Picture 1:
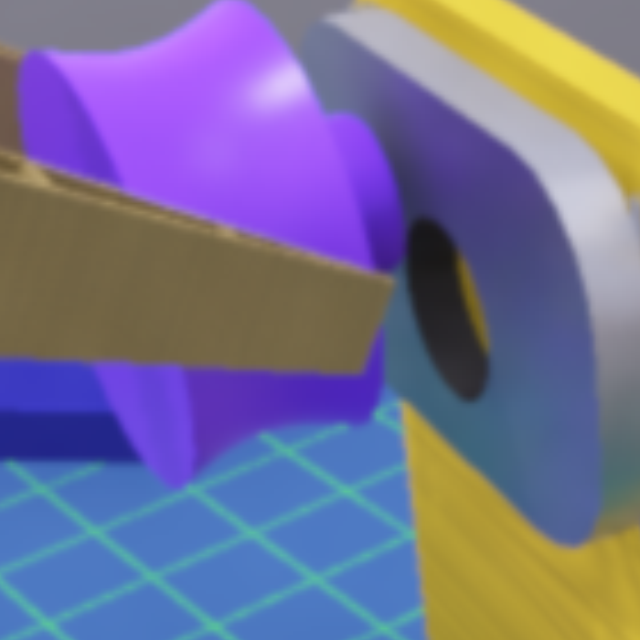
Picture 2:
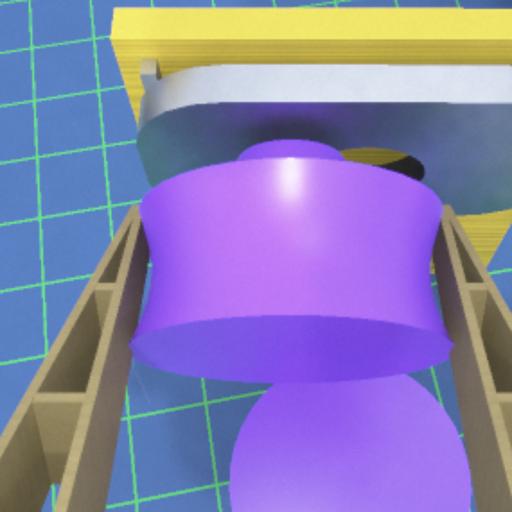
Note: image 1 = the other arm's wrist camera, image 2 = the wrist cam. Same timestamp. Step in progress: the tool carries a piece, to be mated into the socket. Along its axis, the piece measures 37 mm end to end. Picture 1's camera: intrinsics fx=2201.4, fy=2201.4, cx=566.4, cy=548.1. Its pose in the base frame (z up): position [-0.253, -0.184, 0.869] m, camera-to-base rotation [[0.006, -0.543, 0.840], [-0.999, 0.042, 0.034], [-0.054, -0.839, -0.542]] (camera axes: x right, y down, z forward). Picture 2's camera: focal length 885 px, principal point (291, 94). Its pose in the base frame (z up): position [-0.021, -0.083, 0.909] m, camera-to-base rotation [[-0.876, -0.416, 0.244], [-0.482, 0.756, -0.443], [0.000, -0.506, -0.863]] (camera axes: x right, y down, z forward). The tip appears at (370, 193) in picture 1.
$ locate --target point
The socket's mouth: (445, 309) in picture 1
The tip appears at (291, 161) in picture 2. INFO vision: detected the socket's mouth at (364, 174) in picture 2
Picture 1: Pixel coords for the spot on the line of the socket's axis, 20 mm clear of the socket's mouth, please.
(304, 350)
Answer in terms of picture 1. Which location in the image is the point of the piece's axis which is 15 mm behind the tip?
(265, 225)
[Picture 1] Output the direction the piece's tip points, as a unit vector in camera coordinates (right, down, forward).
[0.87, -0.34, 0.35]
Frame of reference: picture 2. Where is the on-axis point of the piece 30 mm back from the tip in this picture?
(291, 314)
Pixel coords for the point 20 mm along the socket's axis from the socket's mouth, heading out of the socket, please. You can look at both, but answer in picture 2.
(368, 266)
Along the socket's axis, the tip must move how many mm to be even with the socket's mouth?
3 mm
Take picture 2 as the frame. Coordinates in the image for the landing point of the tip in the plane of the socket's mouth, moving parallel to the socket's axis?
(291, 149)
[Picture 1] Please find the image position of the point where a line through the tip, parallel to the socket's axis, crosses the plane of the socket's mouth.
(388, 188)
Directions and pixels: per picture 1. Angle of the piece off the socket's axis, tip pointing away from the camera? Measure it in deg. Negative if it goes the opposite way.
-1.1
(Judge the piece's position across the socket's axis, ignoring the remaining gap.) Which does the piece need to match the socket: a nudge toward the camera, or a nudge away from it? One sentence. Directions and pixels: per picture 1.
It needs a nudge toward the camera.
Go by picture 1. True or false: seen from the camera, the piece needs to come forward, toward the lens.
True
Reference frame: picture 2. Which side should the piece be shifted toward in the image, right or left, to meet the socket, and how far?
Right, 15 mm
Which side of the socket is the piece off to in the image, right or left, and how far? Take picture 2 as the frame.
Left, 15 mm
